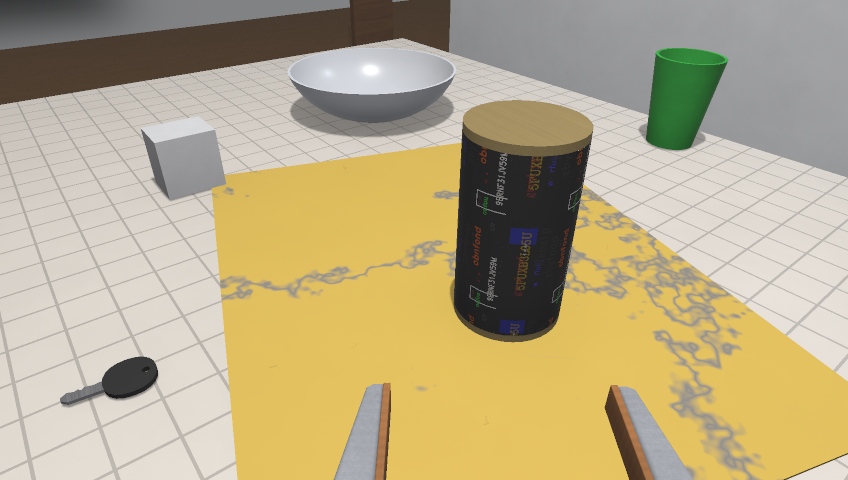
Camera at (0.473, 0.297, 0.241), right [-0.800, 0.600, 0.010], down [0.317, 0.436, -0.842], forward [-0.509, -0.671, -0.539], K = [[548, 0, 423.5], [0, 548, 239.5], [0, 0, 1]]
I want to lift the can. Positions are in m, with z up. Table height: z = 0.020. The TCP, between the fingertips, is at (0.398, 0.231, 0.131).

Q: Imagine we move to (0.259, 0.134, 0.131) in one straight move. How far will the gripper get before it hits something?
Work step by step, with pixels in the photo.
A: Path of the gripper's tip: (499, 394) to (567, 148)
Height above the table: 0.111 m to 0.111 m
After 0.151 m, a finger hits the can at (504, 155).
Answer: About 0.151 m

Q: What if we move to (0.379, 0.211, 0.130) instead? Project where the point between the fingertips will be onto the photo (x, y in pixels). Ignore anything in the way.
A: (497, 326)

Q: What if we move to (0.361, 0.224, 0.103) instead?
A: (559, 387)

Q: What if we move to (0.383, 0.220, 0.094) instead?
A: (499, 432)

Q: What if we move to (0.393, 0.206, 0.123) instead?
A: (452, 353)

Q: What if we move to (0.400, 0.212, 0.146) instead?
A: (449, 314)

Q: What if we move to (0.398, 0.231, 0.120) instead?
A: (495, 423)

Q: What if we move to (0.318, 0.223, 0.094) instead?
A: (630, 351)
